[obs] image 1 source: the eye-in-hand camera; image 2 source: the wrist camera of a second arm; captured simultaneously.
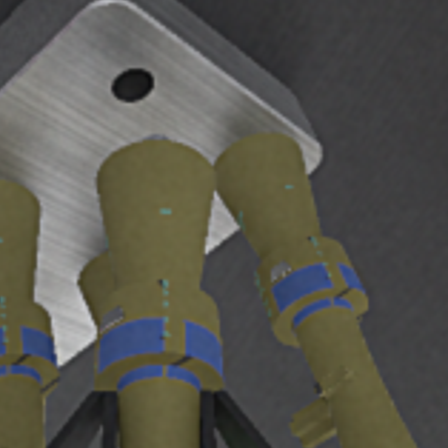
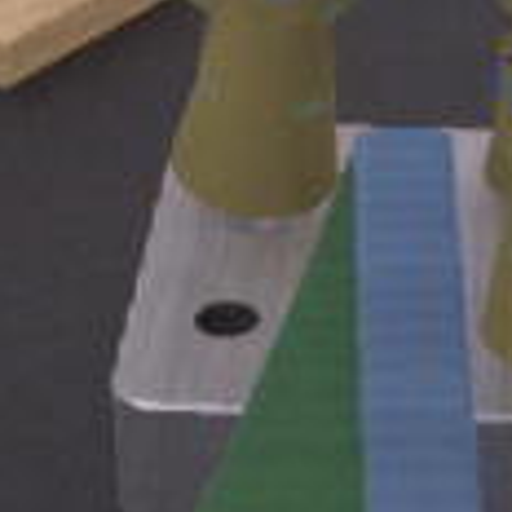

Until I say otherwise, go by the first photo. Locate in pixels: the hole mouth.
(133, 85)
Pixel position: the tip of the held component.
(155, 148)
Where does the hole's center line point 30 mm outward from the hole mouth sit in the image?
(172, 213)
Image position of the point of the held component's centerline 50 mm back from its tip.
(159, 430)
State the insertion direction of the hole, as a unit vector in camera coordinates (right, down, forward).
[-0.23, -0.67, 0.71]
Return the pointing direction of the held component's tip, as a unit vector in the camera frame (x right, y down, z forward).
[-0.02, -0.69, 0.73]
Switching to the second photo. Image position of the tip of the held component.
(247, 216)
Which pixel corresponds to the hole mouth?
(227, 319)
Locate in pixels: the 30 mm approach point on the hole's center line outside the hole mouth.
(219, 92)
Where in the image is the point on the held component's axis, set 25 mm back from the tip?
(272, 43)
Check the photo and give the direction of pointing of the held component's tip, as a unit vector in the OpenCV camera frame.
[-0.14, 0.81, 0.57]
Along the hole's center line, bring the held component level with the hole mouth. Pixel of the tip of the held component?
(249, 299)
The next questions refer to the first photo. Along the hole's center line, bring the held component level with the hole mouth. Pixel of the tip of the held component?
(141, 104)
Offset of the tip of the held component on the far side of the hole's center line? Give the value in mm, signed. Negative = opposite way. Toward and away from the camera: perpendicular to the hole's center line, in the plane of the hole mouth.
4.9
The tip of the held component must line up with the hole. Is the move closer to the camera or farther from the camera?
Closer
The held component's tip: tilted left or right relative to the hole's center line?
Right
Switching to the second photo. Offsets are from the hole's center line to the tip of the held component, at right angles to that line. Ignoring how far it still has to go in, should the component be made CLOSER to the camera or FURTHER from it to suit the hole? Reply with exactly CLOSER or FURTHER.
CLOSER
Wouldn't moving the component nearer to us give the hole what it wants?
Yes
